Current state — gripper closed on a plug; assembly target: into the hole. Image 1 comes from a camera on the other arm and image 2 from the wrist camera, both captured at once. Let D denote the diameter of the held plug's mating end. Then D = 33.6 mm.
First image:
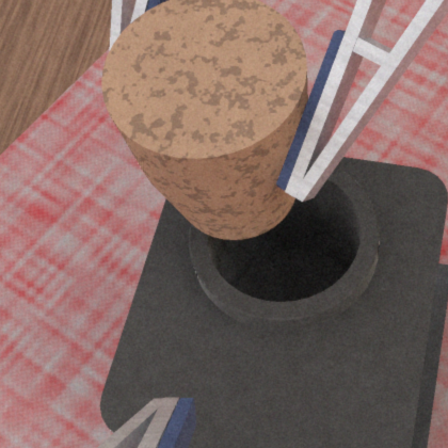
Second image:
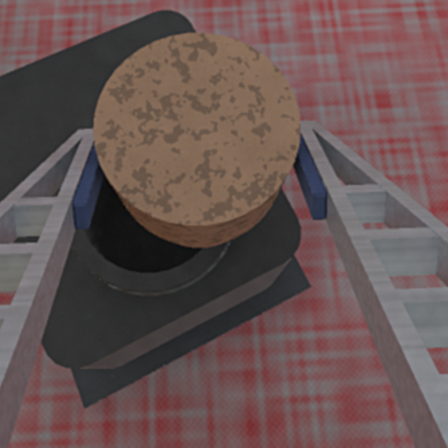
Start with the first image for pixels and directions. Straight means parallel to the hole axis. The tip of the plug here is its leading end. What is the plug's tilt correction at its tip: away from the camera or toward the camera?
The tip needs 2.0° toward the camera.

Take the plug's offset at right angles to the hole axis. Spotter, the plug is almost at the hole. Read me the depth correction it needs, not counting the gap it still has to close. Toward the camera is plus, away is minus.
+8.7 mm

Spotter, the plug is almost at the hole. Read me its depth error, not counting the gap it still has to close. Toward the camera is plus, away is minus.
-8.7 mm

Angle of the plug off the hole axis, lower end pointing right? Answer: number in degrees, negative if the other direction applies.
1.7

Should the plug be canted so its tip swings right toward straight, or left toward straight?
Left

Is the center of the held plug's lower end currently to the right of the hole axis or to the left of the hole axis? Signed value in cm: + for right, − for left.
-0.80

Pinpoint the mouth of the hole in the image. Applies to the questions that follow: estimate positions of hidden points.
(283, 232)

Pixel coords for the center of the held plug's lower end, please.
(237, 186)

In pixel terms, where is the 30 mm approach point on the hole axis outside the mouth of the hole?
(271, 151)

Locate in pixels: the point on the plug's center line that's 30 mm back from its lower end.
(212, 100)

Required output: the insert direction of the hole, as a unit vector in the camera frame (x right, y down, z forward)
[0.01, 0.44, 0.90]

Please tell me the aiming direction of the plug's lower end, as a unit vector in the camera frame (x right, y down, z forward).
[0.04, 0.40, 0.91]

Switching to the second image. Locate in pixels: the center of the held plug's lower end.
(200, 188)

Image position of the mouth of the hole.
(150, 197)

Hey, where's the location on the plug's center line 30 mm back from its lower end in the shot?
(197, 139)

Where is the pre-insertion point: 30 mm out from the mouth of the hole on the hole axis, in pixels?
(138, 159)

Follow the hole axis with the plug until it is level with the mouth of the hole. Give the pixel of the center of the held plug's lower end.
(200, 197)

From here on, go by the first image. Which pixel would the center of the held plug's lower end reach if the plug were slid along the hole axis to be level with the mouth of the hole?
(242, 205)
